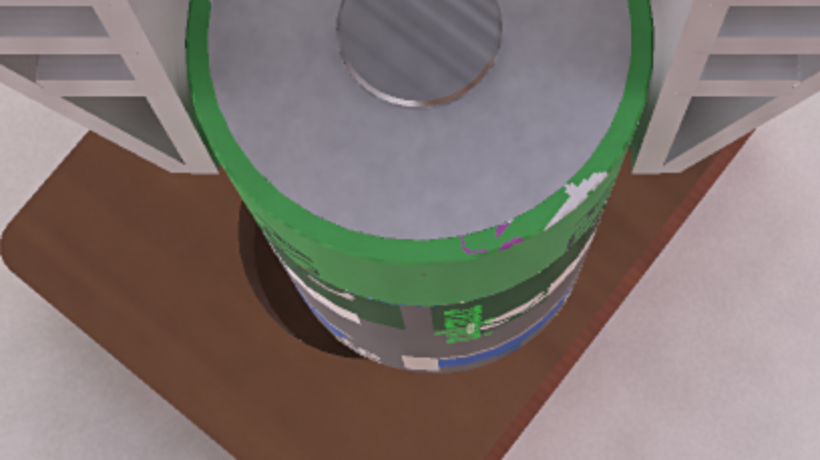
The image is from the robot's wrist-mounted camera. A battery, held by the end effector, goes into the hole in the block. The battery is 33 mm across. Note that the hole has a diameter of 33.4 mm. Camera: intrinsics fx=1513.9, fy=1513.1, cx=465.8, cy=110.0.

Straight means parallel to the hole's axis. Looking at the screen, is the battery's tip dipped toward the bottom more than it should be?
Yes
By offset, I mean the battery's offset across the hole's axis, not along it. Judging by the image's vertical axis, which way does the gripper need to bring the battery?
Up
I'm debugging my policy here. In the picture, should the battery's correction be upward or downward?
Upward
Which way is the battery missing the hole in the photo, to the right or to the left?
It's missing it to the right.
